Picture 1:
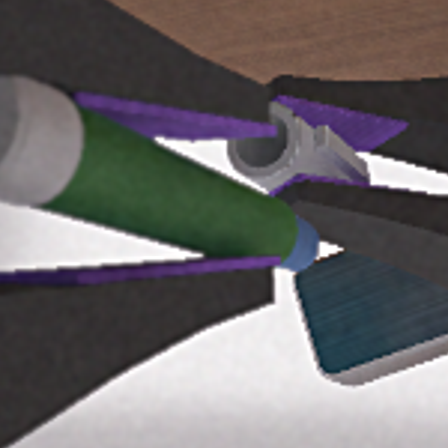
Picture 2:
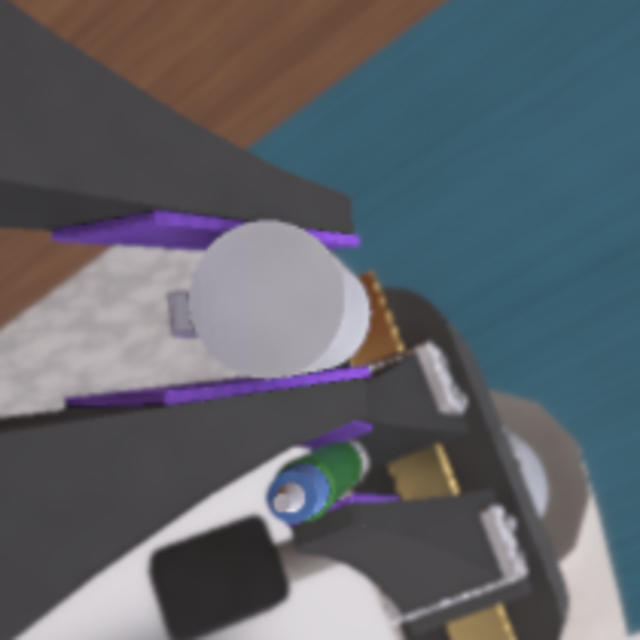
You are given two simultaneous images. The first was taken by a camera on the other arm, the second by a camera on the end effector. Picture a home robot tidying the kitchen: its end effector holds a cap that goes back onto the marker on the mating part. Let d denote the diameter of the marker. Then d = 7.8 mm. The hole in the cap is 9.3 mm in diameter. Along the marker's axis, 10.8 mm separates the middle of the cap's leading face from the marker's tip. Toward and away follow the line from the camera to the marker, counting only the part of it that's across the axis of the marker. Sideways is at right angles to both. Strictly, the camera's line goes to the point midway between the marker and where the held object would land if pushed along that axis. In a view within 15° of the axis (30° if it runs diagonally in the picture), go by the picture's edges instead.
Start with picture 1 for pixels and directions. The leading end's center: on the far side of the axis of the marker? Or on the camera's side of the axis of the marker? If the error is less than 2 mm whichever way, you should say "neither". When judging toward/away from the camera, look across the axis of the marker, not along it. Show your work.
Leading end at (261, 139), marker at (312, 251)
Gap along the axis ≈ 10.8 mm
Pushed straight on, it lands at (231, 121)
Its miss has a component of 130.5 px away from the camera
Scale that way ≈ 6.18 px/mm
Offset = 130.5 / 6.18 = 21.1 mm
Answer: far side
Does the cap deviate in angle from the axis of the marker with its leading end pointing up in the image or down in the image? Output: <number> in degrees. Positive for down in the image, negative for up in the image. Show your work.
Leading end at (261, 139)
20 mm back along its center line: (307, 172)
If it were straight, that would be at (308, 167)
The difference has a component of 5.0 px down in the image
At about 5.57 px/mm, that's 5.0 / 5.57 = 0.9 mm
Its tail end leans asin(0.9 / 20) = 3° that way, so its leading end points up in the image
Answer: -3
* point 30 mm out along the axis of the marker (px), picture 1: (377, 276)
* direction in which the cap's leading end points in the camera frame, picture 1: [-0.41, -0.23, -0.89]
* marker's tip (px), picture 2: (282, 503)
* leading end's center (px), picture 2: (313, 314)
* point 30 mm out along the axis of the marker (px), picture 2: (224, 541)
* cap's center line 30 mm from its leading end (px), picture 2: (267, 300)
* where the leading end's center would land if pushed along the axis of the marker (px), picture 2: (326, 321)
